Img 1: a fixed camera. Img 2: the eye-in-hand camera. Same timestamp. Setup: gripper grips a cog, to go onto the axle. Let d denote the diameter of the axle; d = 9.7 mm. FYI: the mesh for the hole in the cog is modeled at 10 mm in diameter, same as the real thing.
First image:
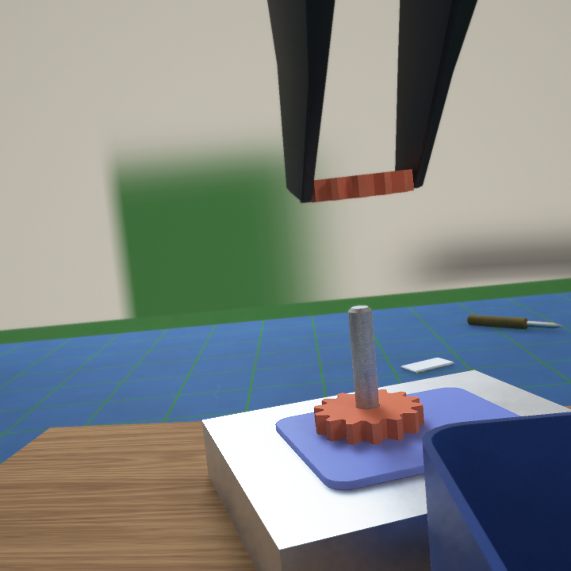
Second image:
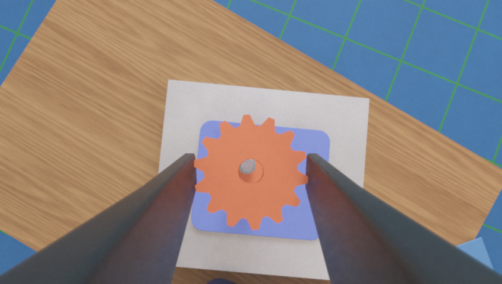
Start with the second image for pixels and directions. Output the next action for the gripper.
Move the cog 1.4 mm to the left and 1.9 mm toward the top of the picture. Then guide it straight on.
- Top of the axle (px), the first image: [359, 307]
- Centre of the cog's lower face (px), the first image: [356, 196]
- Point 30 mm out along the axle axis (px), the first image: [353, 233]
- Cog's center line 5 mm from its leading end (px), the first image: [354, 183]
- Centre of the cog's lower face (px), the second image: [250, 171]
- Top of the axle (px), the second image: [246, 165]
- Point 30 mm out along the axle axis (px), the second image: [247, 166]
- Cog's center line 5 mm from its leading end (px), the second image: [250, 171]
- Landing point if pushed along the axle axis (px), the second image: [249, 168]
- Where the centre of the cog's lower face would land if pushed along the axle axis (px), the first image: [365, 307]

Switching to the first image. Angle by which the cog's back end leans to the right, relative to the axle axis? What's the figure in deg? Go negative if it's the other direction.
-1

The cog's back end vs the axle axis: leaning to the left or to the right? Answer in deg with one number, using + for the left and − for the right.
+1
